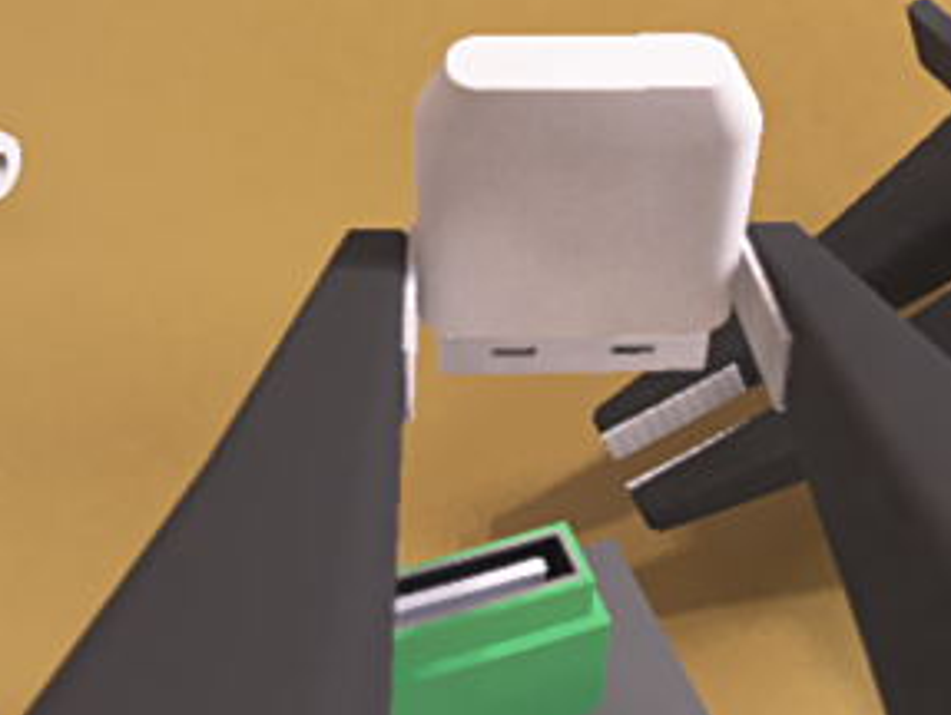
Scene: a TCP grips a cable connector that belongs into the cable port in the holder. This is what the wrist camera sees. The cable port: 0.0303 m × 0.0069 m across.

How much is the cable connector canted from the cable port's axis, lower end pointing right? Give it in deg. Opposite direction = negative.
-1.0
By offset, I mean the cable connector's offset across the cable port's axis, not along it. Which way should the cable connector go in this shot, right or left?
It should go left.
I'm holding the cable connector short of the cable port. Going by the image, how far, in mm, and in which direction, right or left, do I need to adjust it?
13 mm, left
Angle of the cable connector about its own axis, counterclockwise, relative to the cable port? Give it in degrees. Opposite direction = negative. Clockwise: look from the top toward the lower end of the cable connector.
-18.5
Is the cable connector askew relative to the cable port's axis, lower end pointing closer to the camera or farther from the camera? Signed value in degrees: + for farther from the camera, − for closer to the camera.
-1.1
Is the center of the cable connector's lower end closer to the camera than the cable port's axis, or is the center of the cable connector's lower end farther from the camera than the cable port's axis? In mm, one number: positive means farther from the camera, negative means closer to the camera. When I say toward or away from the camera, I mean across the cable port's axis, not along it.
9
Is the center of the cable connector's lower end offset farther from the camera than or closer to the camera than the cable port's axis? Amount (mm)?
farther, 9 mm
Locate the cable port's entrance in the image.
[454, 586]
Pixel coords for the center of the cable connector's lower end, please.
[570, 354]
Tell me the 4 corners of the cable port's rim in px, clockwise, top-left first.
[330, 595], [557, 533], [577, 573], [345, 638]
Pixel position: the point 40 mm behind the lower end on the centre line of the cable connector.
[591, 63]
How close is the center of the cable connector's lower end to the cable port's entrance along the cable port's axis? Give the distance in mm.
35 mm
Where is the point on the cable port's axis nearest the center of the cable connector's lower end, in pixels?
[450, 412]
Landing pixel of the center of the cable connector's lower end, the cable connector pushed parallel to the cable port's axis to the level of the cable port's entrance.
[558, 531]
